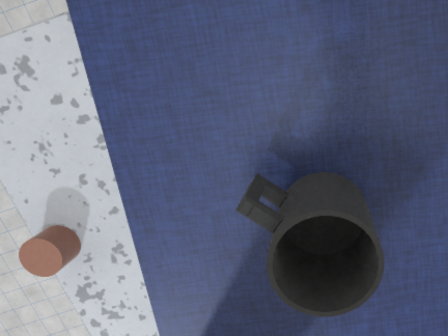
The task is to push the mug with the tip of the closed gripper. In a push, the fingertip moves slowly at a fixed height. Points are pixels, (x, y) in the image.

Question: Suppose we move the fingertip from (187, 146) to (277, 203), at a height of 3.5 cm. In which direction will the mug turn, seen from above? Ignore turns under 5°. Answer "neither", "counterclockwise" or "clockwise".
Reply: neither
